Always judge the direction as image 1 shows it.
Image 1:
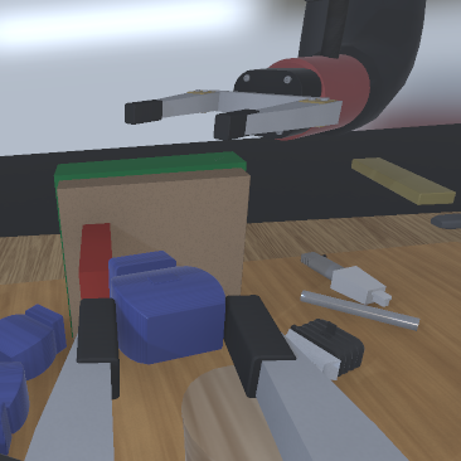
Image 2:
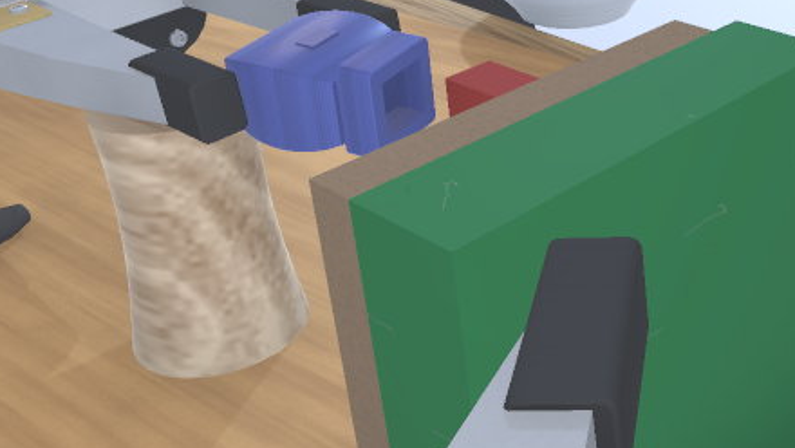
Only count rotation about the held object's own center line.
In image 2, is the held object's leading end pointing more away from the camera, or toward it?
Toward

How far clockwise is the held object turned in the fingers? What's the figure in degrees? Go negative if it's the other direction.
-0.6
